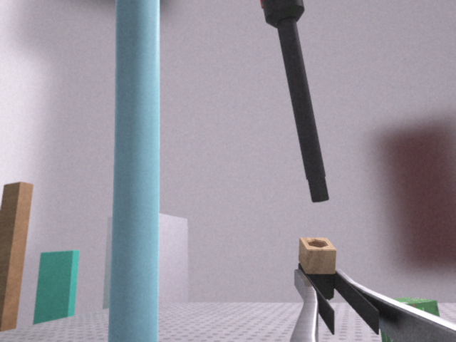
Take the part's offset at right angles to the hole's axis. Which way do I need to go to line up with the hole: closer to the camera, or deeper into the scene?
Deeper into the scene.

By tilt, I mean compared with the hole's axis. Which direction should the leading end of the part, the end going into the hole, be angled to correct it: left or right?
left

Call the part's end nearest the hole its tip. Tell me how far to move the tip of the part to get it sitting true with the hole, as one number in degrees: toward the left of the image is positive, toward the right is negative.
13°

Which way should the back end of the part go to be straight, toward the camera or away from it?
Toward the camera, by 5°.

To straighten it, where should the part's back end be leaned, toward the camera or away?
It should be leaned toward the camera.

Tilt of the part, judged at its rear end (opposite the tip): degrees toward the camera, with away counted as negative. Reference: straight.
-5°
